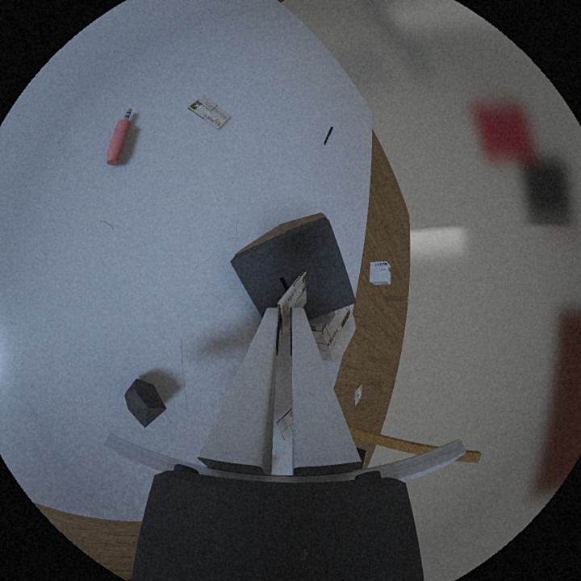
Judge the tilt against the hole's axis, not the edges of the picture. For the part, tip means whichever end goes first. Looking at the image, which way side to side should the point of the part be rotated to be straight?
Left
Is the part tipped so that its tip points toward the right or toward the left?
Its tip points toward the right.
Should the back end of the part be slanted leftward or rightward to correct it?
It should be slanted rightward.
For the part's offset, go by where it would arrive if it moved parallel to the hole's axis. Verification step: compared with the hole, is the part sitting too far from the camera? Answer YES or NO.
NO
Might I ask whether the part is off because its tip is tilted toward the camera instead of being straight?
Yes
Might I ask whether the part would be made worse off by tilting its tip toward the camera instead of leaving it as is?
Yes
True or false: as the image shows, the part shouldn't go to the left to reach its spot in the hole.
False
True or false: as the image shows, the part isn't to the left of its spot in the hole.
True
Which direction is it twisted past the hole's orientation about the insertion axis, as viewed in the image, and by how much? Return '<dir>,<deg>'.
clockwise,23.0
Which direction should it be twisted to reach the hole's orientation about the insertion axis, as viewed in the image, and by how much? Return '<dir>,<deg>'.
counterclockwise,23.0
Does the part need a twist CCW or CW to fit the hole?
It needs a 23.0° twist CCW.
